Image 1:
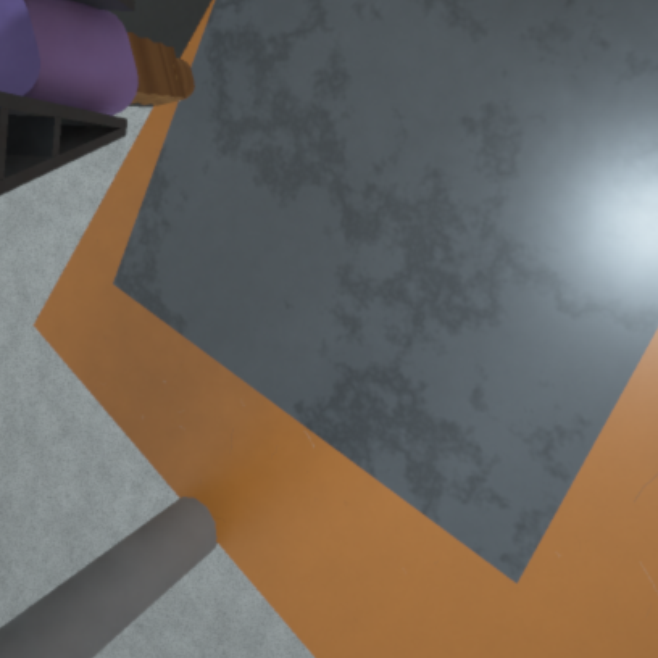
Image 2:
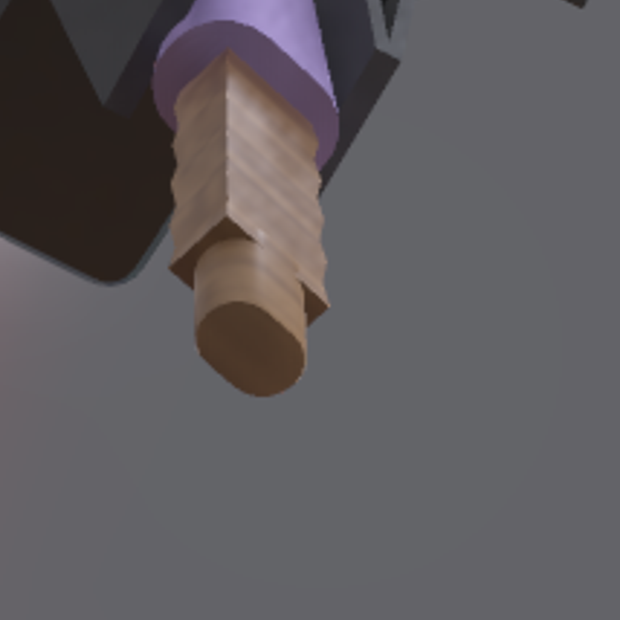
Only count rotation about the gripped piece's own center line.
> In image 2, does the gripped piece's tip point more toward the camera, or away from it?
toward

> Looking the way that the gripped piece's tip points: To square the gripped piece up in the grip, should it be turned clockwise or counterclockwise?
clockwise

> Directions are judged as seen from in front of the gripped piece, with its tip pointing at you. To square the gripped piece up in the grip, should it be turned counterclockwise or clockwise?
counterclockwise

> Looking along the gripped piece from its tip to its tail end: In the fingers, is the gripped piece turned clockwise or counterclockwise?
clockwise

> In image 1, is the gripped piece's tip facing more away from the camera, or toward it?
away

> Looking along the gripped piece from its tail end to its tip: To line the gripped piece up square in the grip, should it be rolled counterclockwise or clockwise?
clockwise
